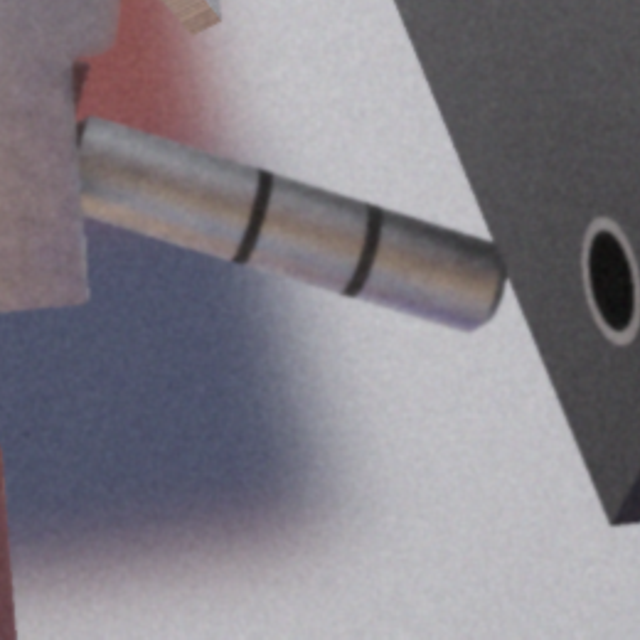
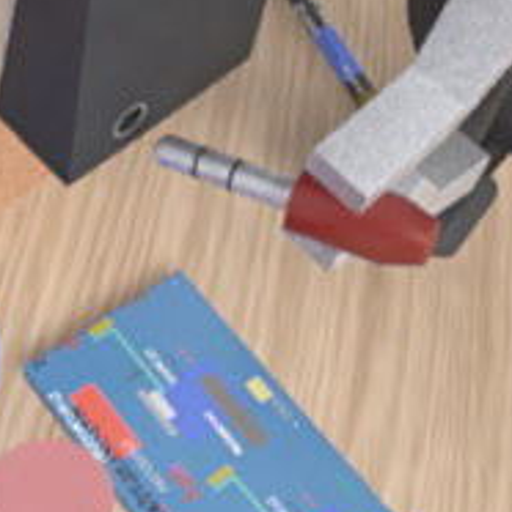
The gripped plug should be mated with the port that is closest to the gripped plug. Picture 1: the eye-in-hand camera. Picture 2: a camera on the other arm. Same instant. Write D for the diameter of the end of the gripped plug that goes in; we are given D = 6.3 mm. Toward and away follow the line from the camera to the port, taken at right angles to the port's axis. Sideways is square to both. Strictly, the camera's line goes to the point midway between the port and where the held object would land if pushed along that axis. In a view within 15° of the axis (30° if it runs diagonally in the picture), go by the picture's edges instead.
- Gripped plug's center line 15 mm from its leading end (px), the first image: (279, 224)
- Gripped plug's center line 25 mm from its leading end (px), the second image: (276, 189)
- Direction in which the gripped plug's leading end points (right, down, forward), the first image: [0.95, 0.30, 0.05]
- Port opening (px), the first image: (611, 280)
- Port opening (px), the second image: (130, 120)
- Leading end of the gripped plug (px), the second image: (160, 147)
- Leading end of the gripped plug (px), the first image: (492, 291)
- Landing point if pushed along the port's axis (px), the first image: (611, 279)
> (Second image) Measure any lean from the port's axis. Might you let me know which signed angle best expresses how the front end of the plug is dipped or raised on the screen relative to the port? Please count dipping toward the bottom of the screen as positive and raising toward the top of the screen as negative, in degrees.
+20°
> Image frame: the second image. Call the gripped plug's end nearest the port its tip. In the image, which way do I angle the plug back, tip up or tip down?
Tip up
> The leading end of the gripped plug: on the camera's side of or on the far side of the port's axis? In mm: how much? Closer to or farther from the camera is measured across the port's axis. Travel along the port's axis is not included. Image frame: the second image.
0 mm
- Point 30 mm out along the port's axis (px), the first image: (170, 325)
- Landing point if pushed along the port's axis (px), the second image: (130, 119)
